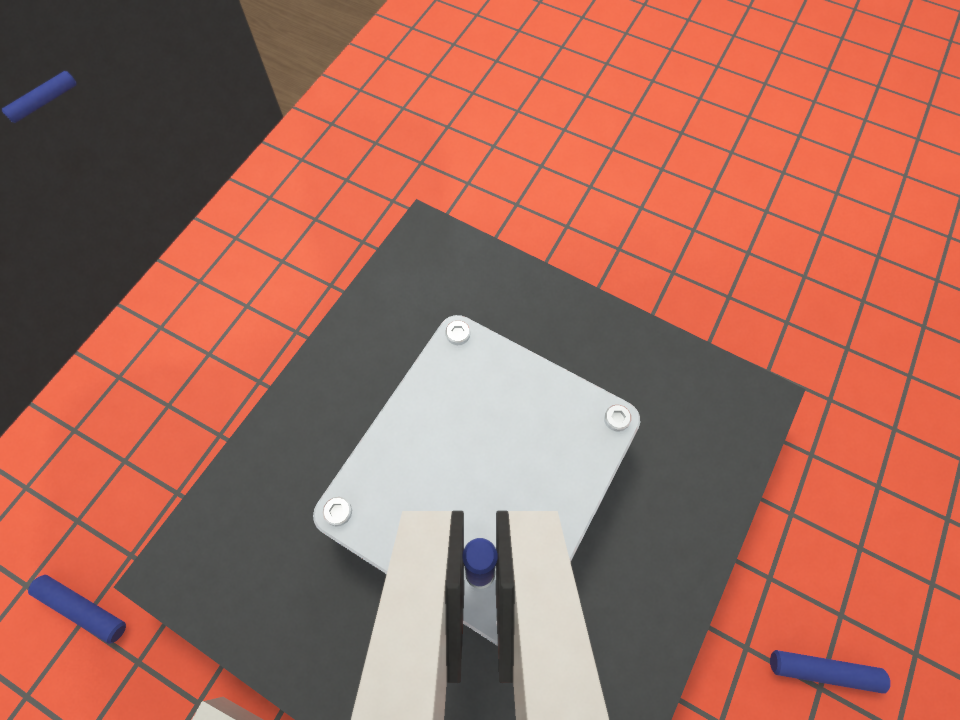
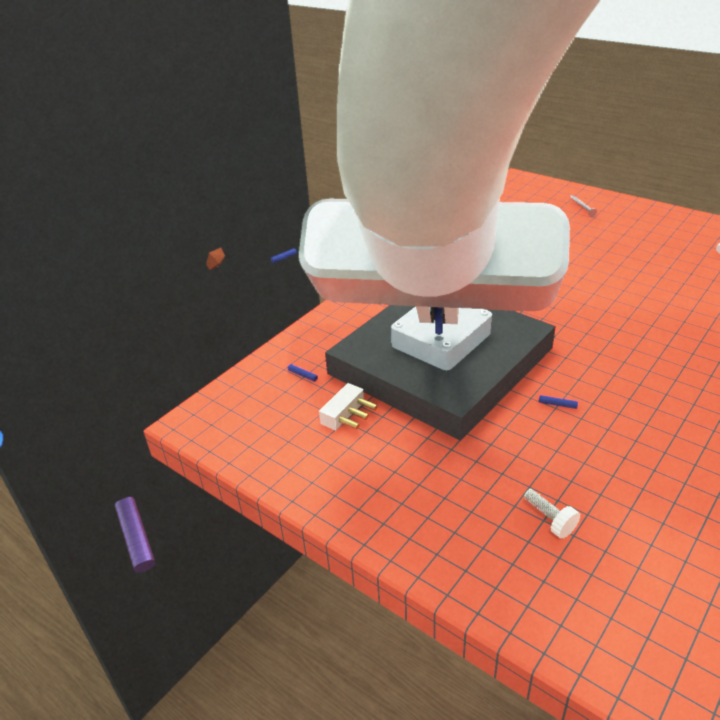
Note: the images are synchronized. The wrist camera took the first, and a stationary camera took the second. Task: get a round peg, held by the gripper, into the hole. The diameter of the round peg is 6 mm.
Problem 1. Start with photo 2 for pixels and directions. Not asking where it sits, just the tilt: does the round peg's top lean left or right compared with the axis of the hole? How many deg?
0.0°

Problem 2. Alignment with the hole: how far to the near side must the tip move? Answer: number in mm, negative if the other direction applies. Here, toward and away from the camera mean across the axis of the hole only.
-0.3

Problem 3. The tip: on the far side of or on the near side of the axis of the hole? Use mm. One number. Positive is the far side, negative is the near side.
-0.3
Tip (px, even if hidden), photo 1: [480, 571]
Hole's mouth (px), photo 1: [480, 572]
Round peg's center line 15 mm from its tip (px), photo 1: [480, 563]
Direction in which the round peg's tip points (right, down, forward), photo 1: [0.00, 0.41, 0.91]
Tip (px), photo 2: [438, 333]
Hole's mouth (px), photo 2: [438, 337]
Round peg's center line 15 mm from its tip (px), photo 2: [439, 316]
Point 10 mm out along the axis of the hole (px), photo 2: [439, 327]
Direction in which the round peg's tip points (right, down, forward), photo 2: [0.06, 0.79, 0.61]
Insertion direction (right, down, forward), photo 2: [0.06, 0.79, 0.61]
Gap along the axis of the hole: 4.6 mm
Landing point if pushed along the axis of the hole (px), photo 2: [438, 338]
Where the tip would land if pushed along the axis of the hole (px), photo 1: [480, 573]
